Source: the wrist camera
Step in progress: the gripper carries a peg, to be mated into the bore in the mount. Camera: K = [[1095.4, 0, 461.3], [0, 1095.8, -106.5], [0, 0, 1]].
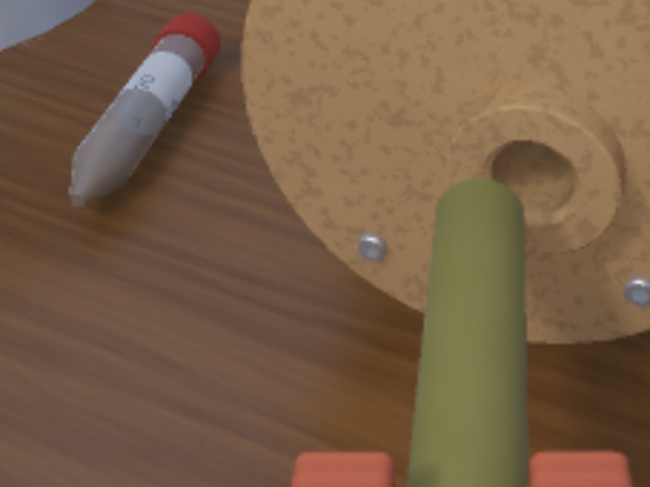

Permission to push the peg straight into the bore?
Not yet. Tilt the peg's rear end 12° left and 5° away from the camera, pivoting on its tip. Move the peg 5.0 mm right. Then guide it straight in.
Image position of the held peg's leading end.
[480, 216]
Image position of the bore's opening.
[530, 183]
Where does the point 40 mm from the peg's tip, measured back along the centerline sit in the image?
[468, 473]
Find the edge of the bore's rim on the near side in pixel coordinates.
[543, 150]
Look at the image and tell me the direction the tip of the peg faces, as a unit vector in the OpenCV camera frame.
[0.04, -0.37, 0.93]
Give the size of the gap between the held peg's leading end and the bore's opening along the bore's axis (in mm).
10.3 mm
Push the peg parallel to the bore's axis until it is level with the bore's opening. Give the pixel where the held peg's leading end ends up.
[498, 169]
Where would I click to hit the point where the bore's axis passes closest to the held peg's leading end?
[514, 230]
